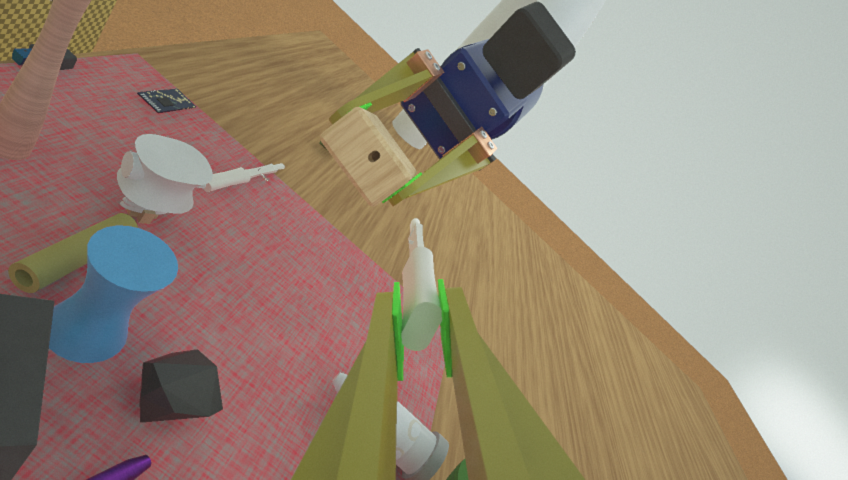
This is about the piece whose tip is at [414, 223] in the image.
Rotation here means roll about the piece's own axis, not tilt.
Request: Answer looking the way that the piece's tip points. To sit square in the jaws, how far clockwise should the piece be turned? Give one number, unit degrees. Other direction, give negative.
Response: -29.2
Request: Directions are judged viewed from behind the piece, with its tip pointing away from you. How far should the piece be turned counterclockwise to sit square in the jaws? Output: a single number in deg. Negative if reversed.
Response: 29.2
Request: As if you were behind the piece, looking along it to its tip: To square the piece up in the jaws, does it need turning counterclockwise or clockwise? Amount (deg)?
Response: 29.2° counterclockwise
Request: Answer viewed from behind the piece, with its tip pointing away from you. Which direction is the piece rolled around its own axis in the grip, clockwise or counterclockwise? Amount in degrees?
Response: 29.2° clockwise
